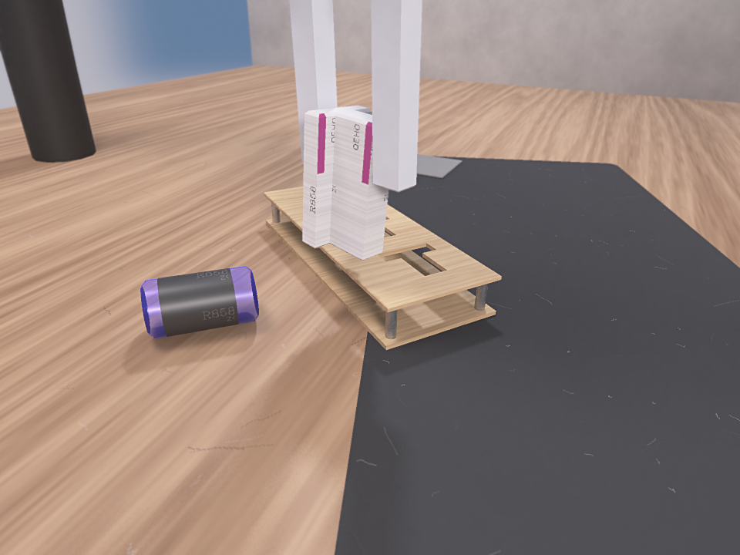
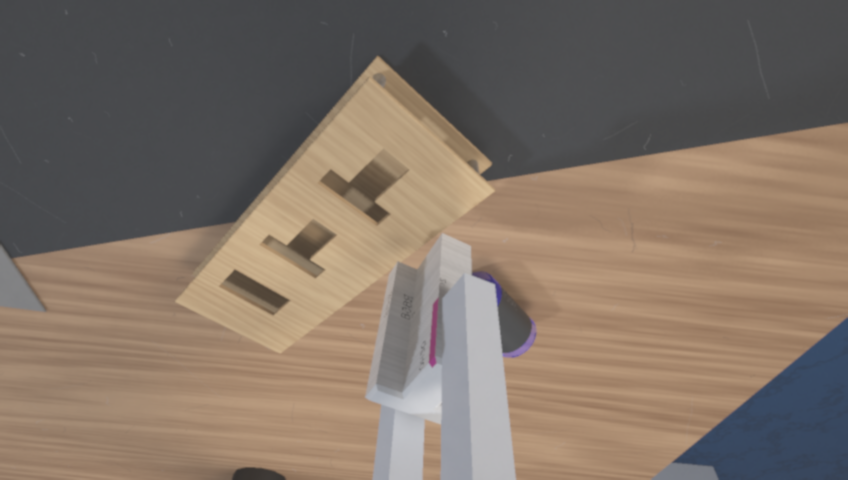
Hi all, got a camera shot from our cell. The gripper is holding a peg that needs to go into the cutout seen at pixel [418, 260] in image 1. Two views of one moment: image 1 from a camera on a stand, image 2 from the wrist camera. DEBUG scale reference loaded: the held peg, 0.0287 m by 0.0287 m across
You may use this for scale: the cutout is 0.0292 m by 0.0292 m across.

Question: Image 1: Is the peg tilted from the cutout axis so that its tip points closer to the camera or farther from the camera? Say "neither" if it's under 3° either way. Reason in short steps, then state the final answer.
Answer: Tip at (348, 246)
50 mm back along its center line: (356, 130)
If it were straight, that would be at (348, 130)
The difference has a component of 0.1 px farther from the camera
At about 0.62 px/mm, that's 0.1 / 0.62 = 0.2 mm
Its back end leans asin(0.2 / 50) = 0° that way
Answer: neither

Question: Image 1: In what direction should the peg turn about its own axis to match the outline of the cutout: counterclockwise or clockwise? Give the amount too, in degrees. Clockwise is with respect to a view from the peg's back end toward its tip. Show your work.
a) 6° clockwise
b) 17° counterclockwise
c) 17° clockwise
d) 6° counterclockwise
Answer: Across its tip, its midline runs from (328, 236) to (370, 257)
Matched to the cutout, that would run from (335, 234) to (363, 259)
So it's rolled about 17° counterclockwise
Answer: c

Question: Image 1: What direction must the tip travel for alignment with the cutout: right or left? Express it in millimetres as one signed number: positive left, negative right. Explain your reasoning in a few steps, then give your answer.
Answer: Tip at (348, 246), cutout at (418, 260)
Gap along the axis ≈ 14.6 mm
Pushed straight in, it lands at (348, 275)
Its miss has a component of 68.8 px left
Scale that way ≈ 2.15 px/mm
Offset = 68.8 / 2.15 = 32.0 mm
Answer: -32.0

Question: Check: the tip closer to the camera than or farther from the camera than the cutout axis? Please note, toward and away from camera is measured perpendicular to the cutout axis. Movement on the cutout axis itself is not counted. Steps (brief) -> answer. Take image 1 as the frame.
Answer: Image 1: tip at (348, 246), cutout at (418, 260)
Image 2: tip at (438, 263), cutout at (371, 183)
Let g be the gap along the axis, d the offset away from image 1's camera, and s the offset to the right in image 1
s ≈ -32.0 mm
In image 1 it looks 3.9 mm out along the axis: 0.89 g + 0.45 d + 0.03 s = 3.9
In image 2 it looks 32.2 mm across the axis (right is positive): -0.85 d - 0.52 s = 32.2
Solving: g = 14.7 mm, d = -18.3 mm
Answer: Closer

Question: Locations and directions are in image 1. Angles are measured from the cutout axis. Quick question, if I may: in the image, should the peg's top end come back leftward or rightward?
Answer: It should come back 3° leftward.

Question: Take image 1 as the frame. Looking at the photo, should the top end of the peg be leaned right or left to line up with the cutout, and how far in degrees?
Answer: Left, 3°
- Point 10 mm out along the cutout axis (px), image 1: (419, 241)
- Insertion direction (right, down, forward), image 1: [-0.02, 0.88, 0.48]
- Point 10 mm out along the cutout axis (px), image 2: (367, 199)
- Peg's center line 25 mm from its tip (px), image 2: (435, 311)
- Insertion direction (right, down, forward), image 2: [0.05, -0.66, 0.75]
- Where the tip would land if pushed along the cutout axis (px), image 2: (439, 238)

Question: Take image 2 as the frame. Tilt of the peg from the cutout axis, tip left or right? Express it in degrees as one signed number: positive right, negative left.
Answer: +1
